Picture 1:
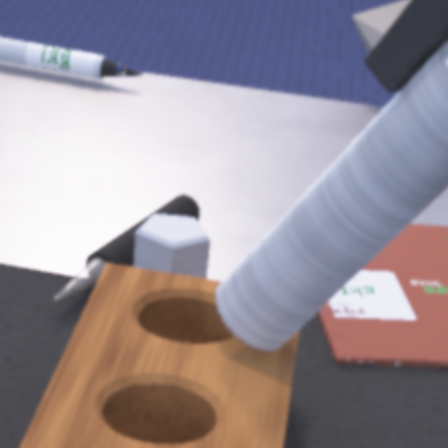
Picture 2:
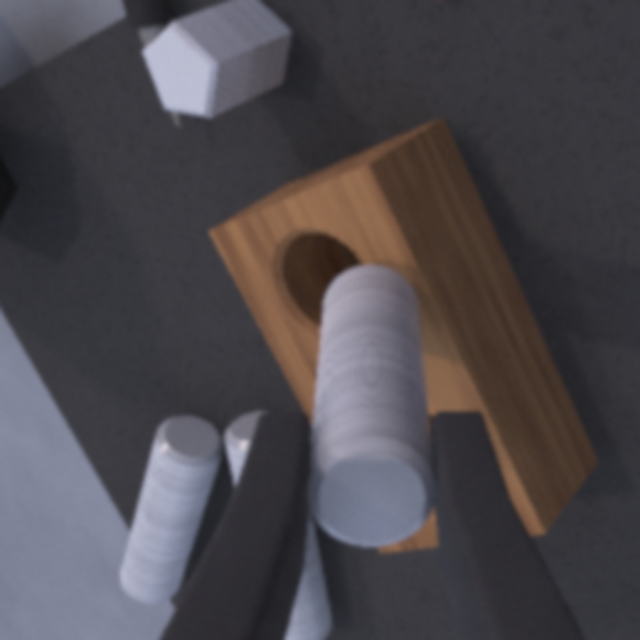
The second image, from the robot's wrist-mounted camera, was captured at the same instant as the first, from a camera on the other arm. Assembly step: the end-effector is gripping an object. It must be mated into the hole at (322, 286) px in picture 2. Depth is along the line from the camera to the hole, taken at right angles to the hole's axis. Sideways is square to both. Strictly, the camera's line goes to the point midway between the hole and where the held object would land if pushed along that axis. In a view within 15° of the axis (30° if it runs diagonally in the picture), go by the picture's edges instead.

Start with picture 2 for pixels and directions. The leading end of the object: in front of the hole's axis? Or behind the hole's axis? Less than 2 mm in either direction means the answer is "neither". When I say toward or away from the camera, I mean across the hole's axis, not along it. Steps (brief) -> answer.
Picture 2: leading end at x=370, y=306, hole at x=322, y=286
Picture 1: leading end at x=246, y=319, hole at x=188, y=315
Let g be the gap along the axis, d the offset away from picture 2's camera, and s the offset downward in picture 2
s ≈ 10.8 mm
In picture 2 it looks -6.3 mm out along the axis: 0.69 g + 0.72 d - 0.02 s = -6.3
In picture 1 it looks 0.4 mm out along the axis: 0.88 g - 0.07 d - 0.46 s = 0.4
Solving: g = 5.0 mm, d = -13.3 mm
Answer: in front
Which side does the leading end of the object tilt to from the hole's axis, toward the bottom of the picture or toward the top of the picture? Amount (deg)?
up, 16°
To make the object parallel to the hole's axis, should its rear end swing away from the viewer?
yes
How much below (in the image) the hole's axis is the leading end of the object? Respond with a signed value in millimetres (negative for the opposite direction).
10.8
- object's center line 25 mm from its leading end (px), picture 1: x=307, y=258
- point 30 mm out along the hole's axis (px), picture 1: x=199, y=207
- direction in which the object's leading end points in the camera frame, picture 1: [-0.59, 0.49, 0.64]
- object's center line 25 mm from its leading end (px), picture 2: x=371, y=350
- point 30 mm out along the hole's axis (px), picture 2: x=249, y=340
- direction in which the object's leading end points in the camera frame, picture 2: [-0.05, -0.49, 0.87]
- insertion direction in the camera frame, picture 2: [0.49, -0.51, 0.71]
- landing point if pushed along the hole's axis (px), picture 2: x=382, y=297
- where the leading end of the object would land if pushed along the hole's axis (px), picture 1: x=244, y=336
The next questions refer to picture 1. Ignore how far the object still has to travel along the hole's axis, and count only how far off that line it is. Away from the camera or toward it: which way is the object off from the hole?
toward
